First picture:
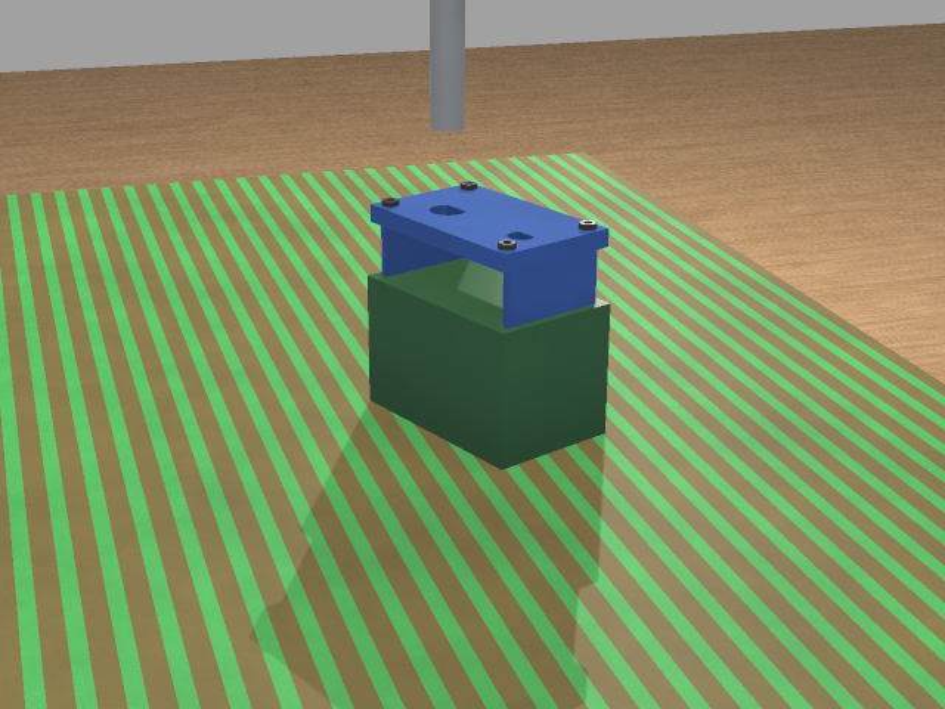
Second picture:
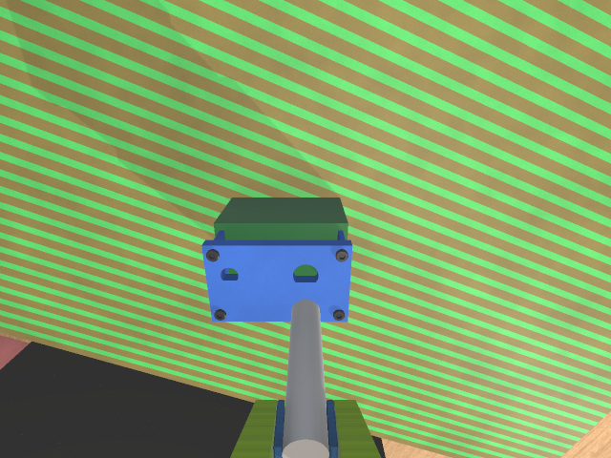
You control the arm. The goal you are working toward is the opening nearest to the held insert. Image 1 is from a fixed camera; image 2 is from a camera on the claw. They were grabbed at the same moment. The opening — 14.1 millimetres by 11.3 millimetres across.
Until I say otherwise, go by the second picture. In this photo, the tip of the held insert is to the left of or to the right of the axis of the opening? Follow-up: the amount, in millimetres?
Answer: right, 0.1 mm
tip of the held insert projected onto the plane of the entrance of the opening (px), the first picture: (447,210)
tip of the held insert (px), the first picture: (447,127)
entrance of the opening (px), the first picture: (448,210)
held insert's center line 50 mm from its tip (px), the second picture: (305,408)
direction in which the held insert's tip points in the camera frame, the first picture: [0.00, 0.93, 0.36]
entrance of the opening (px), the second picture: (305,275)
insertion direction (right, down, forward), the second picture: [0.00, -0.39, 0.92]
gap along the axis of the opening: 31.8 mm
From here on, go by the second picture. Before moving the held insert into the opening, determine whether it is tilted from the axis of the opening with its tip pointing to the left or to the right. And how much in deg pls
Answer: left, 0.1°
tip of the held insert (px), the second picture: (305,311)
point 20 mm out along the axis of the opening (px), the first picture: (448,158)
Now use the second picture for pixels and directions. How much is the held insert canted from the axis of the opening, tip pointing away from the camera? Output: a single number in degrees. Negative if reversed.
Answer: 0.0
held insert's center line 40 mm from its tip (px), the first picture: (447,18)
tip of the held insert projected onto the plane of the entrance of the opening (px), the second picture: (305,275)
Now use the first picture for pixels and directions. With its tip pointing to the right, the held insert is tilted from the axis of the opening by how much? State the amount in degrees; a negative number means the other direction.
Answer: 0.1
